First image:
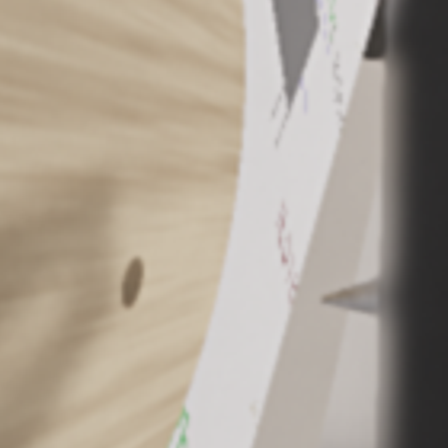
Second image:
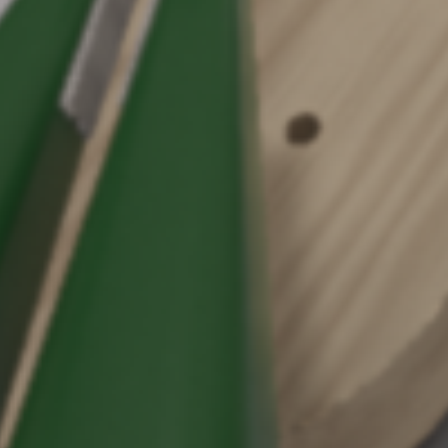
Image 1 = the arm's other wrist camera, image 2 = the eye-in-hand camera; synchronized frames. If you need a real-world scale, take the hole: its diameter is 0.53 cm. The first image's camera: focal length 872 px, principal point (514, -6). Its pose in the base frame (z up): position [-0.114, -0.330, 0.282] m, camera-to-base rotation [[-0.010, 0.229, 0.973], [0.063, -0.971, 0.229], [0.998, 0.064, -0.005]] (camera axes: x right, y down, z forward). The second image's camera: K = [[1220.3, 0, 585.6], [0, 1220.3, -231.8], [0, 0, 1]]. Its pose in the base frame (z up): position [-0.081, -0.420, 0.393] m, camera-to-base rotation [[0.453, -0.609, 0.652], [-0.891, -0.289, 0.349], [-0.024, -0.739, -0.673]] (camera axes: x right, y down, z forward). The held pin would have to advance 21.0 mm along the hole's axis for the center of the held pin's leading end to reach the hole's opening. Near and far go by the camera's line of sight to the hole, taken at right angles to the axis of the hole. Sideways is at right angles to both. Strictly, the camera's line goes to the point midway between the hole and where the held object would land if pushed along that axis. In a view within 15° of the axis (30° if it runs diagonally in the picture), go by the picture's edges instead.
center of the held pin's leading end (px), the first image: (321, 299)
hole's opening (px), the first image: (132, 282)
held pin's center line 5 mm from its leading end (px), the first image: (374, 296)
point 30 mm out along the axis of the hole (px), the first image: (420, 301)
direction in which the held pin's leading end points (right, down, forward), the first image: [-1.00, 0.03, -0.08]
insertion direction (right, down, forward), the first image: [-1.00, -0.06, 0.01]
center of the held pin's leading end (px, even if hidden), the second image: (238, 78)
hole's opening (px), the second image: (302, 129)
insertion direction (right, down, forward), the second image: [0.02, 0.74, 0.67]
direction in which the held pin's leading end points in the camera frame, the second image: [0.10, 0.80, 0.59]
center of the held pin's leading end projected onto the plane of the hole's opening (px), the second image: (272, 166)
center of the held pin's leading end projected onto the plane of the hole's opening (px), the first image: (105, 285)

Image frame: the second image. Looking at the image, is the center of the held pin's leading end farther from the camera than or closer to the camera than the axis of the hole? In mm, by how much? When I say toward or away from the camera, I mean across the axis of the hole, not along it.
closer, 4 mm

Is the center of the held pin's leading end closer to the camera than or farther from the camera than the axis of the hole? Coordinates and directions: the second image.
closer

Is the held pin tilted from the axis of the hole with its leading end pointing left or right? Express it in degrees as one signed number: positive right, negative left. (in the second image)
1

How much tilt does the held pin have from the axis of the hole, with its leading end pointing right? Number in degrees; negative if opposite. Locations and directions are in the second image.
1

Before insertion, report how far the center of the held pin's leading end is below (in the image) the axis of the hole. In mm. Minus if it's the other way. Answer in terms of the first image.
0
